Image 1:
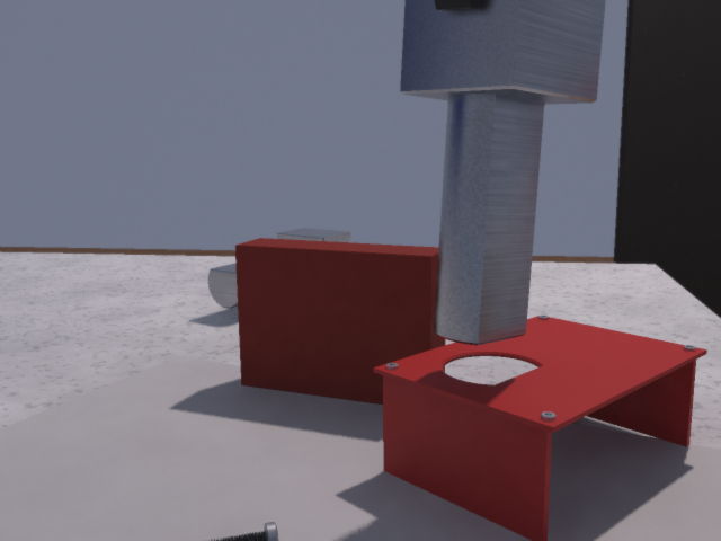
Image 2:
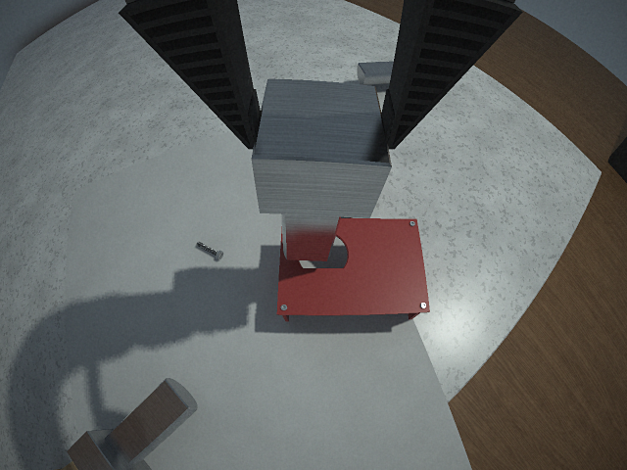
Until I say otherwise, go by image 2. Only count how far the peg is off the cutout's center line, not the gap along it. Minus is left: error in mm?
-12.5 mm
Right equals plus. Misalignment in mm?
-12.5 mm
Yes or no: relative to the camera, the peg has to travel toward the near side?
No
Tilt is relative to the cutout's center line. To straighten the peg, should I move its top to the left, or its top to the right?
Top to the left
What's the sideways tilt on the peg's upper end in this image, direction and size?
Right, 5°
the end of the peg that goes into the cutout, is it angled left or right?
left
